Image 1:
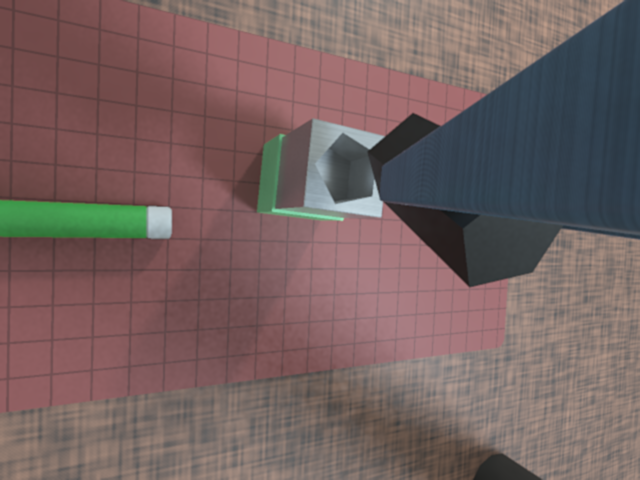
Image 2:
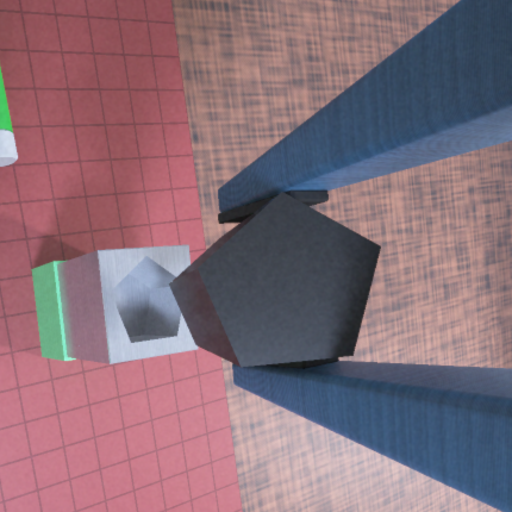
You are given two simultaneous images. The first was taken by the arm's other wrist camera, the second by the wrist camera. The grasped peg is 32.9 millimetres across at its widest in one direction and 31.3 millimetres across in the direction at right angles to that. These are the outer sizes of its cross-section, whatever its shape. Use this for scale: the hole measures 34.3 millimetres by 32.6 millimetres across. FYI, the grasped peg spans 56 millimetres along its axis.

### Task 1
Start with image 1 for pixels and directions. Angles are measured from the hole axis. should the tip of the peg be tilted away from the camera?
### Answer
no
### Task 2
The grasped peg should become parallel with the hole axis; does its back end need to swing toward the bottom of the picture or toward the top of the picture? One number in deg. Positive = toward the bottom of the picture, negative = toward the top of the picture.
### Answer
-26
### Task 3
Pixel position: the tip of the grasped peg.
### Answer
(407, 160)
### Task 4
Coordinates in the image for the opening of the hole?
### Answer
(349, 170)
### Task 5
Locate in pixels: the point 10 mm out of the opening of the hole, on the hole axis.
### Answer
(359, 167)
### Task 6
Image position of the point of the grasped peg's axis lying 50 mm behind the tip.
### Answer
(499, 225)
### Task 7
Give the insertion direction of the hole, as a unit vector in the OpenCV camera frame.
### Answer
[-0.41, -0.05, 0.91]
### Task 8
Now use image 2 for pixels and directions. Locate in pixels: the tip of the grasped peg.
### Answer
(225, 295)
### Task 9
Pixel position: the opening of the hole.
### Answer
(151, 302)
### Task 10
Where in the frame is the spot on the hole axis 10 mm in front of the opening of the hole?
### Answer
(165, 301)
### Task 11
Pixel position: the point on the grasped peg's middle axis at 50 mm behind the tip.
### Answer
(279, 288)
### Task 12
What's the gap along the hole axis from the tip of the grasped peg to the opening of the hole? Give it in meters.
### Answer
0.045 m
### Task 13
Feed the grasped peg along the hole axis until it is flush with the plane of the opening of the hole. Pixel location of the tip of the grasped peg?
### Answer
(147, 302)
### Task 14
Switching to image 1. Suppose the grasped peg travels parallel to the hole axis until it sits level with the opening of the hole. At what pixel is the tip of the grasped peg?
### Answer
(348, 173)
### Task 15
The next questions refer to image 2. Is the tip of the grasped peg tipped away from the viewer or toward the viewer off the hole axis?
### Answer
Away
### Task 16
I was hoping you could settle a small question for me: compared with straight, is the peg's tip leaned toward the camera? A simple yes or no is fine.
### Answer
No
